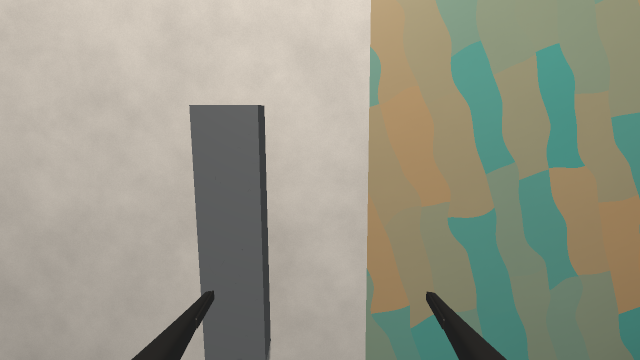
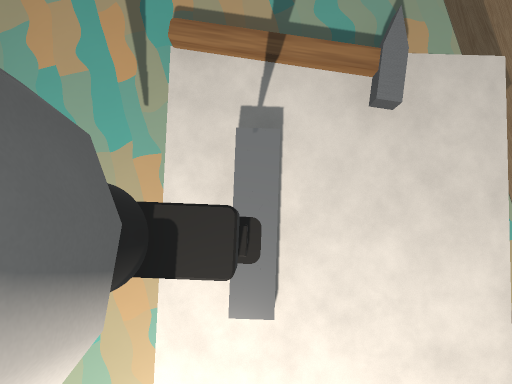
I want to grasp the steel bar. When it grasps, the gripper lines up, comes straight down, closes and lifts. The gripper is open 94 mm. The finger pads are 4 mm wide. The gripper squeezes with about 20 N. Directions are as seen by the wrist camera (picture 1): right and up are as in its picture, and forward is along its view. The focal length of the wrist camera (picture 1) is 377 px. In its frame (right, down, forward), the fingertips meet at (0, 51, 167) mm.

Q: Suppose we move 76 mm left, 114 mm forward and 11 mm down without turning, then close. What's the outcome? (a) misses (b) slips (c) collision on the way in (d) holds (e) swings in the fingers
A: e

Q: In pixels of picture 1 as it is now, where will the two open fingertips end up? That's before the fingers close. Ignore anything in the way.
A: (154, 263) and (280, 264)

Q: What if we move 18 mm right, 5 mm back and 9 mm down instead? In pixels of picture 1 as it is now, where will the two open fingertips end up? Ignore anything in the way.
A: (253, 320) and (472, 321)

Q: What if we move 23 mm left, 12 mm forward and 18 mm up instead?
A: (172, 250) and (370, 251)

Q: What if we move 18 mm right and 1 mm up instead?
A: (254, 291) and (466, 292)

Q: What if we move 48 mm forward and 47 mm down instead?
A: (238, 351) and (402, 352)

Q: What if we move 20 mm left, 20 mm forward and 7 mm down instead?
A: (184, 296) and (374, 297)

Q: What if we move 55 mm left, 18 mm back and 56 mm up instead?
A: (63, 167) and (300, 168)

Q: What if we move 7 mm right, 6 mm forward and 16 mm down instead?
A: (233, 325) and (437, 326)
